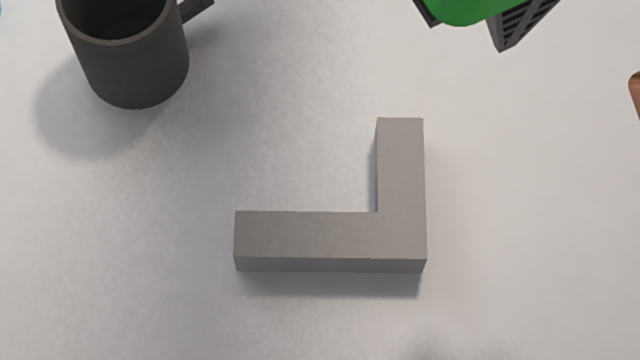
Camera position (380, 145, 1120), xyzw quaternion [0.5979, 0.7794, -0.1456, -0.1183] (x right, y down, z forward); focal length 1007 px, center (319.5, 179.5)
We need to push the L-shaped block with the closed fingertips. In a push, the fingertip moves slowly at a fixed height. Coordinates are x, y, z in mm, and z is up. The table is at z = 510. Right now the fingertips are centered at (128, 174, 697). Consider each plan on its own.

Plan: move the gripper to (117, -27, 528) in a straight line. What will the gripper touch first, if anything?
The mug

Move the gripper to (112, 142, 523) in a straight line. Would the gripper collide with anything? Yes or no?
Yes

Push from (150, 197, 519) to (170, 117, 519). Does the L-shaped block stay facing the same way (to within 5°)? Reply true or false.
true

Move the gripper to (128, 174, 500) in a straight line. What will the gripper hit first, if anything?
The table

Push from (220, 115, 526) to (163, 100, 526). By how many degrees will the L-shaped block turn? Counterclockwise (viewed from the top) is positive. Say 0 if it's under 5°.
-21

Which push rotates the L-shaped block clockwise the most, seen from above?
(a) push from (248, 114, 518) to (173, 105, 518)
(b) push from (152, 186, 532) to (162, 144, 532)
(a)

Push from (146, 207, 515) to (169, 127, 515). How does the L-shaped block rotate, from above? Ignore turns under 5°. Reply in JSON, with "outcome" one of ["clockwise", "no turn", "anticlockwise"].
{"outcome": "no turn"}

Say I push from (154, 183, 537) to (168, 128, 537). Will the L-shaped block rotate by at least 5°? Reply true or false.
false

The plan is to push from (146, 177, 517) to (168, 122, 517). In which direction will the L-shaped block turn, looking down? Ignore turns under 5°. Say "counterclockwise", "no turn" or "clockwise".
no turn

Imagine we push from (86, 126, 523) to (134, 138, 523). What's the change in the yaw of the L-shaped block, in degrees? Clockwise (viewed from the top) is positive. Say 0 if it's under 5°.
12

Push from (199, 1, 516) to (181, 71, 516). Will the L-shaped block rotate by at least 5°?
No

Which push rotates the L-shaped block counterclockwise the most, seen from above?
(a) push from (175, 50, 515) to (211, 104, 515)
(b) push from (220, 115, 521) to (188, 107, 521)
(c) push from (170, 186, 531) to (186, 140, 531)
(a)
